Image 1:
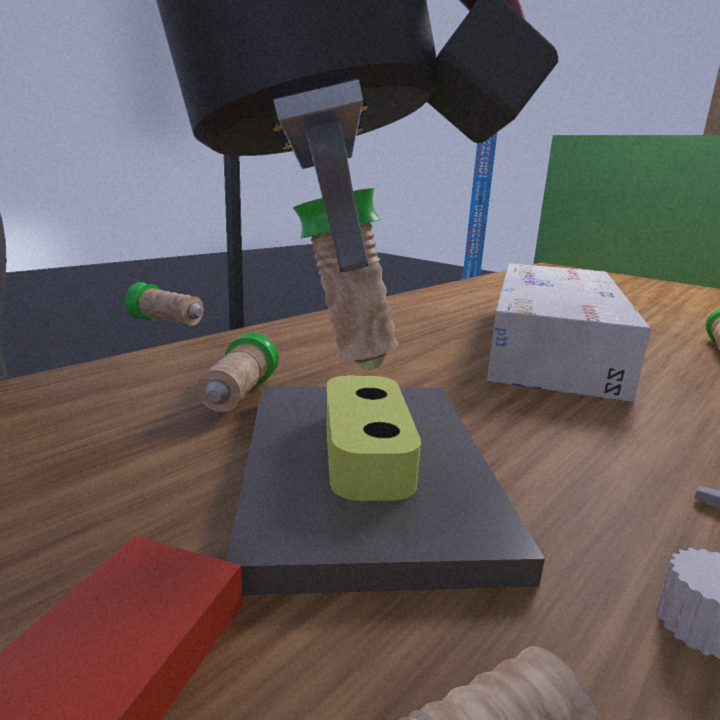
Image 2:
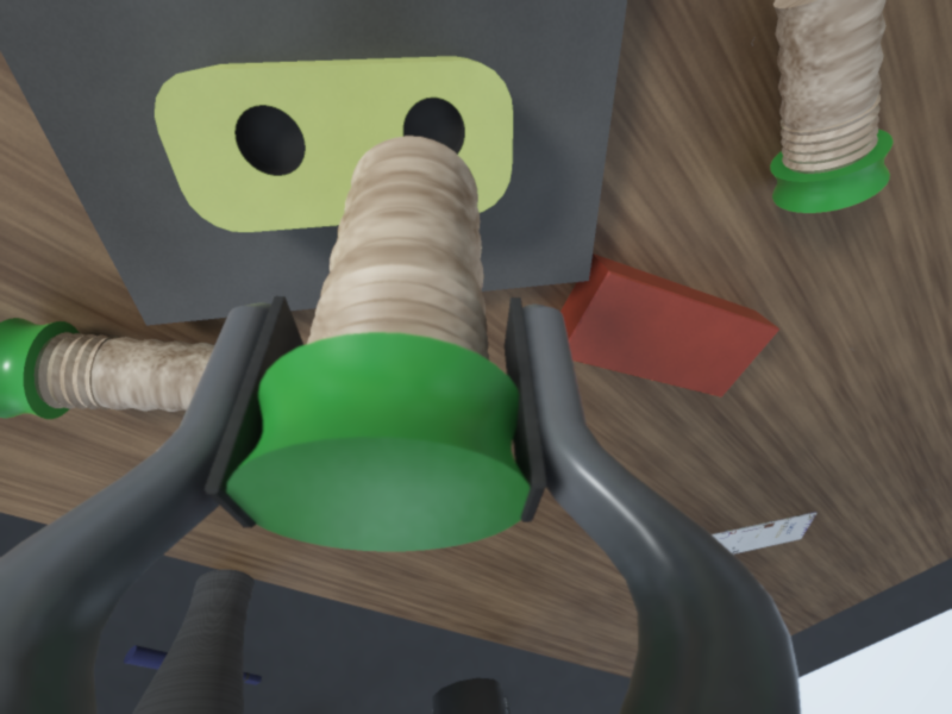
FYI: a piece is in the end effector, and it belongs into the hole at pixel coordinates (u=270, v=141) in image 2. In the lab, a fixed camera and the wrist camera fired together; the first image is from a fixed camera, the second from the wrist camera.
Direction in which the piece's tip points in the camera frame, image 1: [0.22, 0.95, 0.22]
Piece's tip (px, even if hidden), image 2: (417, 181)
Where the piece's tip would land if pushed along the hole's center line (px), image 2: (410, 153)

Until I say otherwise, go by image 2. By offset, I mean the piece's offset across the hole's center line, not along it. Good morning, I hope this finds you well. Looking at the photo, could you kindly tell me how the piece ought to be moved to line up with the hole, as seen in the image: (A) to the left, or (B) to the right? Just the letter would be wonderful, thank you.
A

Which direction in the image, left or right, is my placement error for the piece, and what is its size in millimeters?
Right, 29.6 mm

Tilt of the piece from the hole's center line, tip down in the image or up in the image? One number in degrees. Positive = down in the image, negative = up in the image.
-15
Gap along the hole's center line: 23.0 mm

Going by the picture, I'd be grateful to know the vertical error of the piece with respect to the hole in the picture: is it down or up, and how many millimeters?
Down, 3.5 mm

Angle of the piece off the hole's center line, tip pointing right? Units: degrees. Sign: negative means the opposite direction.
+7
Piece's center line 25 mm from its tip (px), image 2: (409, 268)
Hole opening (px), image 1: (371, 393)
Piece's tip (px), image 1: (372, 367)
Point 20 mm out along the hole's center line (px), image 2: (249, 164)
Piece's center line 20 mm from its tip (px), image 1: (360, 315)
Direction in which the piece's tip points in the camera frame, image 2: [-0.03, -0.77, 0.63]
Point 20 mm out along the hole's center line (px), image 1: (373, 350)
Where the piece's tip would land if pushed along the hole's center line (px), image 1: (369, 423)
